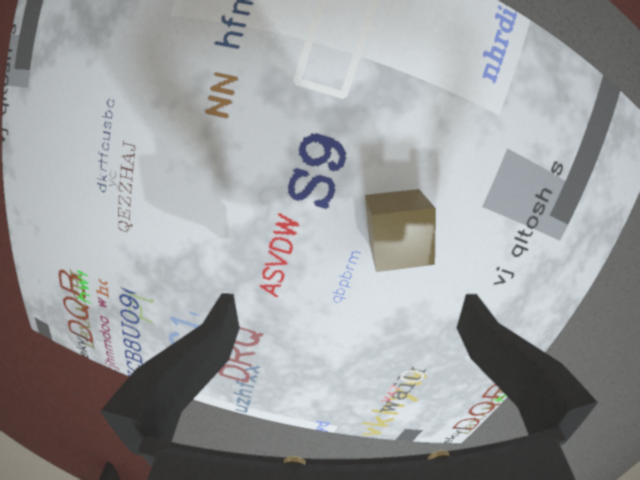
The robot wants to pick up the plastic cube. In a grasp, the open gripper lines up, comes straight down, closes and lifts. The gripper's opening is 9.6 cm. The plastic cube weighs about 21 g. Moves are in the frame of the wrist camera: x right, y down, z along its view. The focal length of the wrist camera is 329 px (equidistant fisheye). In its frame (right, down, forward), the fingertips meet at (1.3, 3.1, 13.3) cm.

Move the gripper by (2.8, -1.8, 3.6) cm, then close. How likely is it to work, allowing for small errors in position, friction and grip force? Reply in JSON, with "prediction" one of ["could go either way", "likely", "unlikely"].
{"prediction": "could go either way"}
